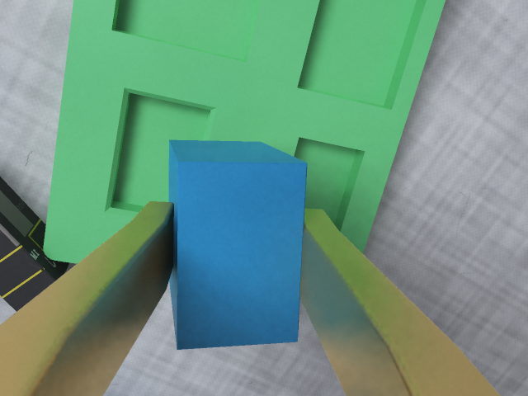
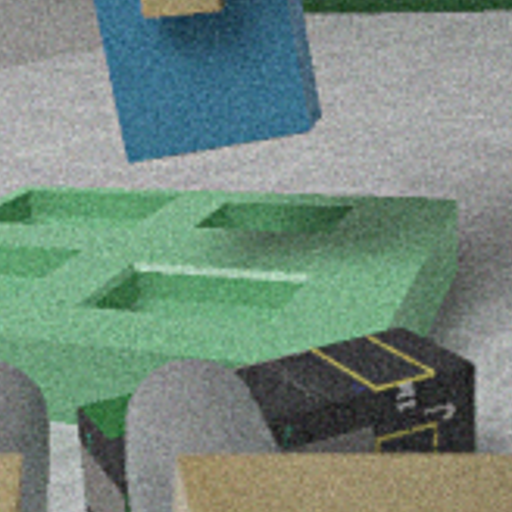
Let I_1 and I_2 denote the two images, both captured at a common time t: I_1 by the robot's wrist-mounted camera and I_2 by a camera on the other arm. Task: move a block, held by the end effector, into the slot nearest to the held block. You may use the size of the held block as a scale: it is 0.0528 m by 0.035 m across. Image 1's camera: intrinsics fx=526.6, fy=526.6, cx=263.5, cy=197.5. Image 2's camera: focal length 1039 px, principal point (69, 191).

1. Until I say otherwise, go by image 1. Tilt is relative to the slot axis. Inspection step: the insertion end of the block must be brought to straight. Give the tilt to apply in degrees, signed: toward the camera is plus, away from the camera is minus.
8.4°
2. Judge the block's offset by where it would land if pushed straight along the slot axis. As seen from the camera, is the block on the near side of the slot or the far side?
far
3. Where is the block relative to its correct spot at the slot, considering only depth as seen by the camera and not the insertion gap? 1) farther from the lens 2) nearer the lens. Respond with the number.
1
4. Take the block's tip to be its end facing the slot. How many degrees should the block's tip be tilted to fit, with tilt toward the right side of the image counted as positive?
4.1°
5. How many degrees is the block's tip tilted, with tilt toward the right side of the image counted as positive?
-4.1°
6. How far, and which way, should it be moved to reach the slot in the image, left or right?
23.3 mm left
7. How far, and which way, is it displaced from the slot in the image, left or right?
23.3 mm right
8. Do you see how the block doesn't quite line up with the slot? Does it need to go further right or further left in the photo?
It needs to go further left.
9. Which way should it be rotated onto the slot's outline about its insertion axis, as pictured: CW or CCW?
CW
